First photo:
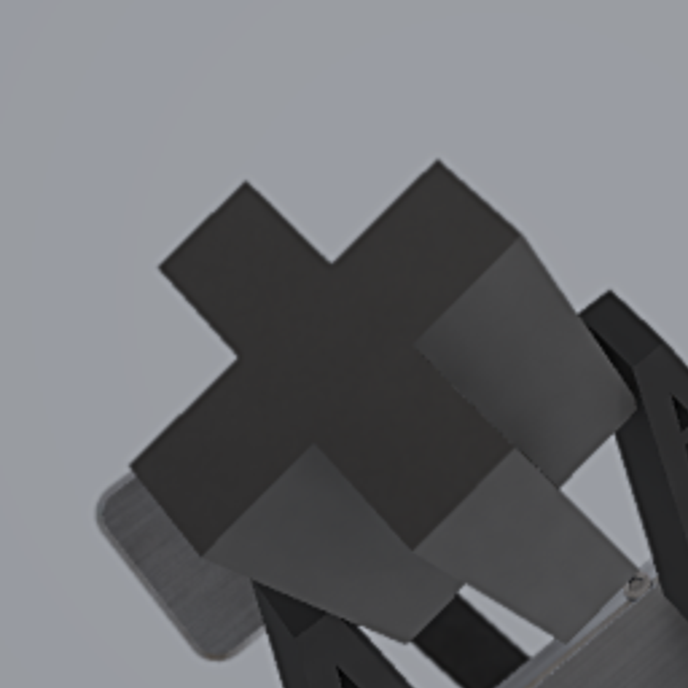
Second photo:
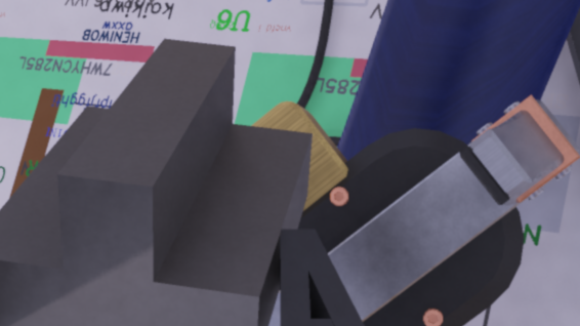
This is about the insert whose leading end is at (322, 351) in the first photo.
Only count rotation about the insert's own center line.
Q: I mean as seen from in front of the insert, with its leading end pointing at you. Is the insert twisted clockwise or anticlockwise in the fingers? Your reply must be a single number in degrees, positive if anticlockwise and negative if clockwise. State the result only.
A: 3.3
